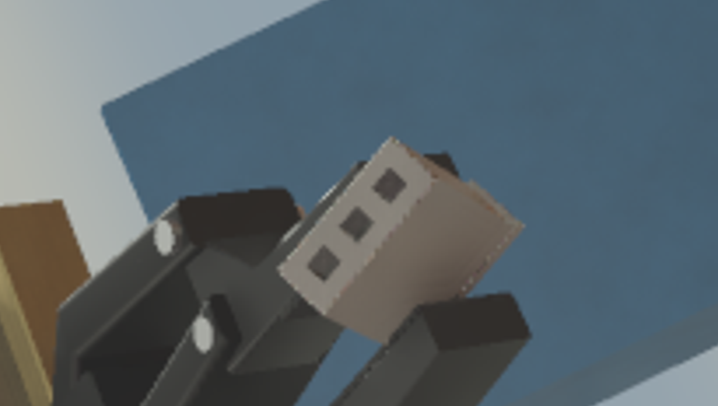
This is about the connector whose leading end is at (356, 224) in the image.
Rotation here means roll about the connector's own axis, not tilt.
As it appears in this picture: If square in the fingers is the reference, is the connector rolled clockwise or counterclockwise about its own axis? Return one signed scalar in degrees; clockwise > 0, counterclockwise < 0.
-21
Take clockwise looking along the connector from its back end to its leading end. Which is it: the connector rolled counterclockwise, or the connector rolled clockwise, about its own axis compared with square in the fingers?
clockwise
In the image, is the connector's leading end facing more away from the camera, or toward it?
toward
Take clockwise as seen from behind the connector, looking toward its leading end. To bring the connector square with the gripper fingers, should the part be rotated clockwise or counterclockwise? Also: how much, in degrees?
21° counterclockwise
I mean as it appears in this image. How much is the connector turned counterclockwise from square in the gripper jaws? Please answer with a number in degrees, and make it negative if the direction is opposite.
21
